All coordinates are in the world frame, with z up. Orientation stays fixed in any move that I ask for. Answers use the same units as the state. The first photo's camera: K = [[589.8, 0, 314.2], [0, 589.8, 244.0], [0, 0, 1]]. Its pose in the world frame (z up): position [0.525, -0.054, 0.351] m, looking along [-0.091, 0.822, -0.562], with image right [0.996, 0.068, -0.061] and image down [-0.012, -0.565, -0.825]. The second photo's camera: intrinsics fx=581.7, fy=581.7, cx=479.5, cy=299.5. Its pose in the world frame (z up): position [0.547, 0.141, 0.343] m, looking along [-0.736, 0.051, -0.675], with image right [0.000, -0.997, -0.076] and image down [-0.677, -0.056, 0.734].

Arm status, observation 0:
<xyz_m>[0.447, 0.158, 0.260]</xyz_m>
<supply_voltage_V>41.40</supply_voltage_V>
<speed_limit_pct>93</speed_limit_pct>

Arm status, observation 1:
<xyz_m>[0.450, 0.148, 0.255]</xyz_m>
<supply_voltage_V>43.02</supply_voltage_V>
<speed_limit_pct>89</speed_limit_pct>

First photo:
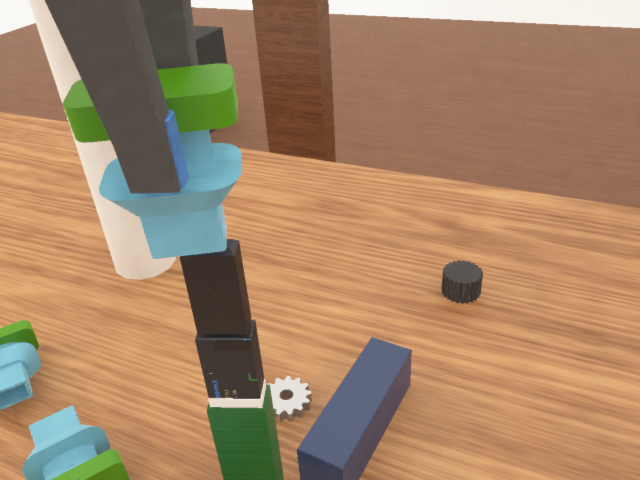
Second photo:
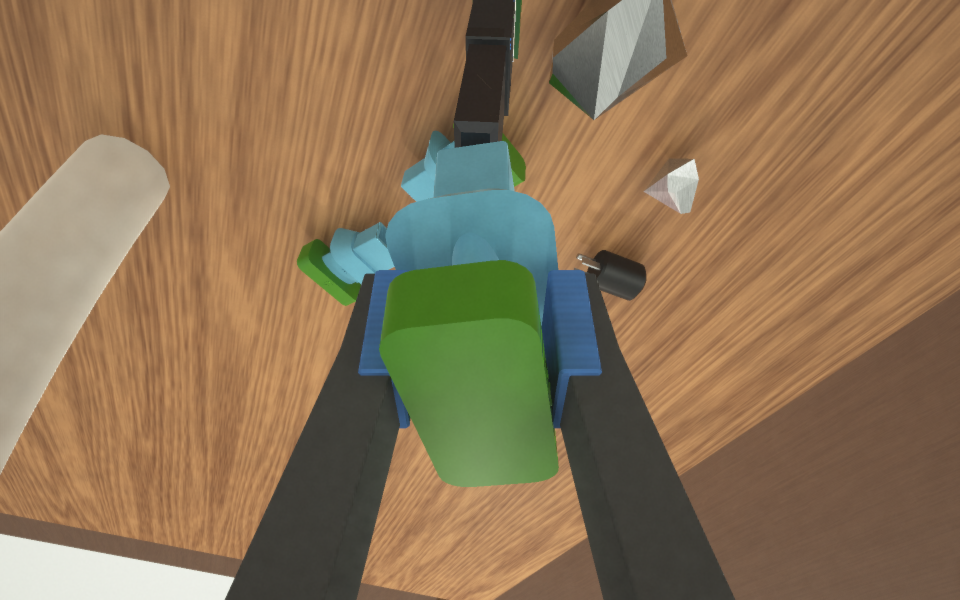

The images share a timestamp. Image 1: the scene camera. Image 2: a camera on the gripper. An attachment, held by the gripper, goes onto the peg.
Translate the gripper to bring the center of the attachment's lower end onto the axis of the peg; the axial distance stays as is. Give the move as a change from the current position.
[0.007, 0.002, 0.000]

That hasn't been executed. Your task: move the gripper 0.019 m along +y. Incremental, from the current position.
[0.000, 0.019, 0.000]
